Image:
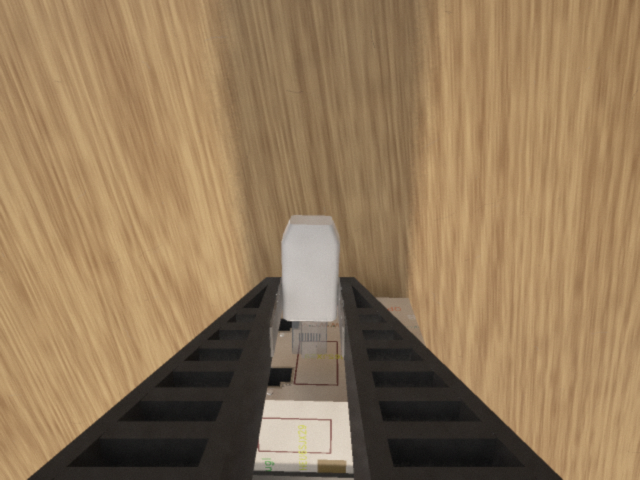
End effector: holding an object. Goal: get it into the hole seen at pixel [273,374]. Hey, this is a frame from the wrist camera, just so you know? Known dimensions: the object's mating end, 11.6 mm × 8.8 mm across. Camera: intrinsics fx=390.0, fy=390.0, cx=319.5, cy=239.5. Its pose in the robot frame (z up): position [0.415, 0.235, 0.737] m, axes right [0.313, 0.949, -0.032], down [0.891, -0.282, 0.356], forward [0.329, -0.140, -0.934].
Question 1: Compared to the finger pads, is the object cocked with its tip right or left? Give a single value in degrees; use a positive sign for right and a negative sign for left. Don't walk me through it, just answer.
-1

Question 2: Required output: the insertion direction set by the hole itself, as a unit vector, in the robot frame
[0.95, -0.32, 0.00]

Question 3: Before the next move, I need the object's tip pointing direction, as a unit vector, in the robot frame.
[0.94, -0.34, -0.04]

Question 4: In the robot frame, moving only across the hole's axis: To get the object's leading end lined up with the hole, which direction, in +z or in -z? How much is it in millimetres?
4.3 mm +z

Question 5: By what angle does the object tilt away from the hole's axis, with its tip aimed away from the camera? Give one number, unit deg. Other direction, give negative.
2

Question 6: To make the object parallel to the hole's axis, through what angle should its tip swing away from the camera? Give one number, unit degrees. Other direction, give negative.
-2

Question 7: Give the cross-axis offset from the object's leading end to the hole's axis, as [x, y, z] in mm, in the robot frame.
[-3.8, -11.5, 4.3]

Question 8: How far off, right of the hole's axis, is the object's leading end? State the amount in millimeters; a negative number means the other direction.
12.5

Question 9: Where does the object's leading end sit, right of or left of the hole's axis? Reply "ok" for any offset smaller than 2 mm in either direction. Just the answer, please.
right

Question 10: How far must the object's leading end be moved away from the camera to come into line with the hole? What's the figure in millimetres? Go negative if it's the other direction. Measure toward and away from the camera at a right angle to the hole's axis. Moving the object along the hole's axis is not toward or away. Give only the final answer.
-2.8

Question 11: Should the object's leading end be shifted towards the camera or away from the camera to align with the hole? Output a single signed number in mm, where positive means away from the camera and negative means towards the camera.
-2.8

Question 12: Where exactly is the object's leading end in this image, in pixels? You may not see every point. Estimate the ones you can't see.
(309, 348)

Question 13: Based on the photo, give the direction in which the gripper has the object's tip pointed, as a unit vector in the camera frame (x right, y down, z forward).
[-0.02, 0.92, 0.39]

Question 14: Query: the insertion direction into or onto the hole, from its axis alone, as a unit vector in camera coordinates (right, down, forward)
[0.00, 0.93, 0.36]

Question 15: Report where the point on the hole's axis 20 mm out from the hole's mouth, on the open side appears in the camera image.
(271, 325)

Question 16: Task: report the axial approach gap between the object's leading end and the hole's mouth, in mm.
8.1

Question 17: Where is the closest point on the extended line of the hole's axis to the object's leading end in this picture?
(272, 355)

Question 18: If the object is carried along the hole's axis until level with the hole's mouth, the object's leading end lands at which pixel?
(309, 367)
